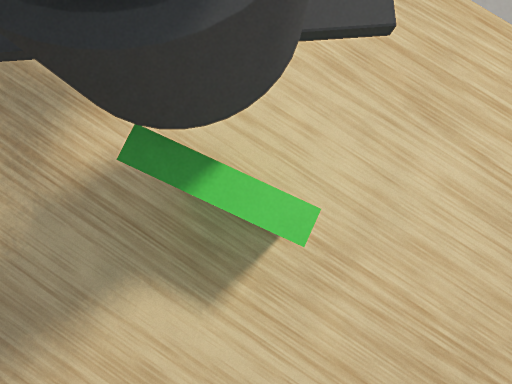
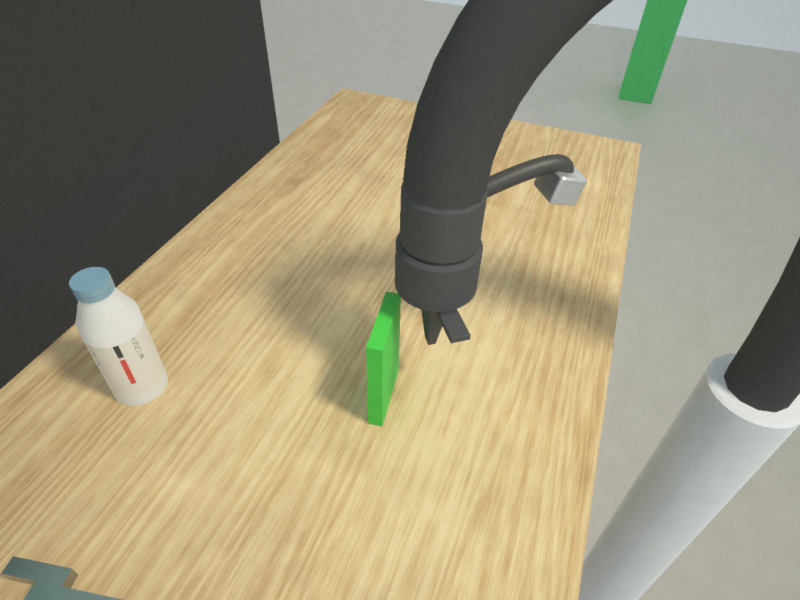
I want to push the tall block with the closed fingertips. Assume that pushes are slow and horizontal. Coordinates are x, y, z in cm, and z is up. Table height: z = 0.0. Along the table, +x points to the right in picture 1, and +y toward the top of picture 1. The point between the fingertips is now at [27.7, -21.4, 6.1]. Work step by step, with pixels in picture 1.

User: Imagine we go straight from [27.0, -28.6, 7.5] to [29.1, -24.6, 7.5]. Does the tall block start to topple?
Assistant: Center of mass: [230, 197]
Path: [186, 257] to [238, 162]
The push is 7.5 cm up, and the edge of the base is 0.7 cm past the center of mass.
Tipping takes table friction over about 0.1, and most tables have more.
Answer: Yes
